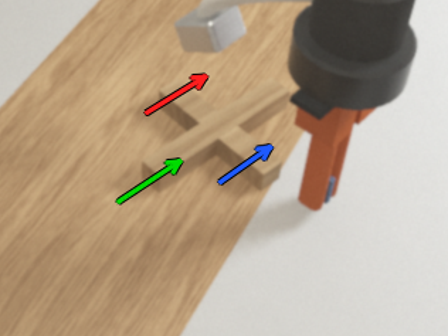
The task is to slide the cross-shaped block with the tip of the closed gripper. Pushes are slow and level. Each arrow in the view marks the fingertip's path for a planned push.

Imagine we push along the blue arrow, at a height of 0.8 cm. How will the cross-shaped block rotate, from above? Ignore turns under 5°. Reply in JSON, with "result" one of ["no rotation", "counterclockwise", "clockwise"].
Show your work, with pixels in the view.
The push goes from (220, 182) to (269, 147).
In the view, it goes mostly right.
The center of mass is at (217, 133).
The push's line passes below the center of mass.
Pushing right, below the center of mass, turns it counterclockwise.
Answer: {"result": "counterclockwise"}
